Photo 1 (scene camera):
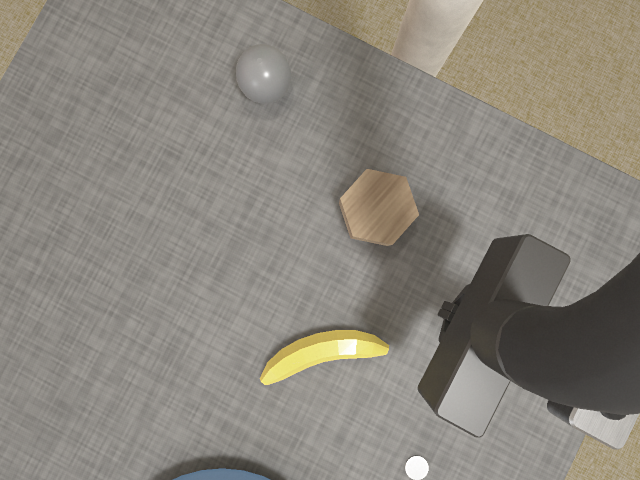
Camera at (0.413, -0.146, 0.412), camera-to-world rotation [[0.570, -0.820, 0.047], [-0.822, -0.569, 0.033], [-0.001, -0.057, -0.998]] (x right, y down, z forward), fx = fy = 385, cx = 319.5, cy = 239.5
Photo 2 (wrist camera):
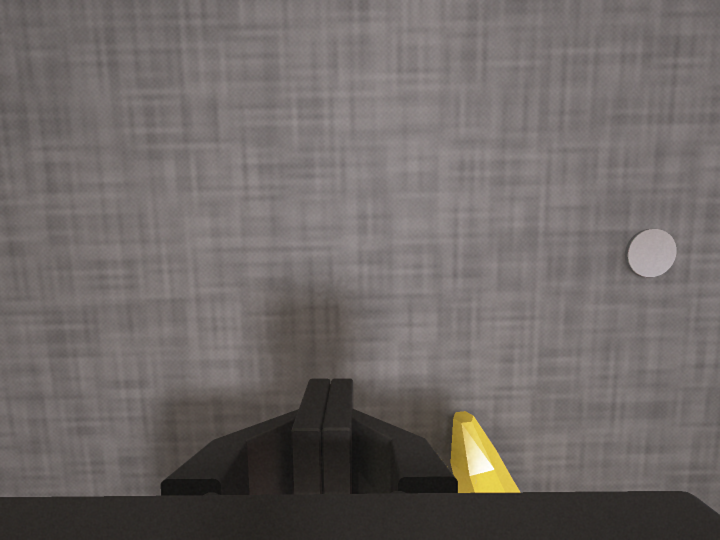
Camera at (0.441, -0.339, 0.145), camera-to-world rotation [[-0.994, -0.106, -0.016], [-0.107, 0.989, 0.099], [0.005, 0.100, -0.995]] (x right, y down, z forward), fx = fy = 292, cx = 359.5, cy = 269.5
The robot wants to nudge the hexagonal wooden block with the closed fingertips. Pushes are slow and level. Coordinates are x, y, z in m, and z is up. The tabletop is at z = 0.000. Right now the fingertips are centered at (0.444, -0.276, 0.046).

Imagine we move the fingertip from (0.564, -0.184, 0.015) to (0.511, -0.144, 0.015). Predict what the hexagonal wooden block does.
It slides, and turns counterclockwise by about 35° (seen from above).
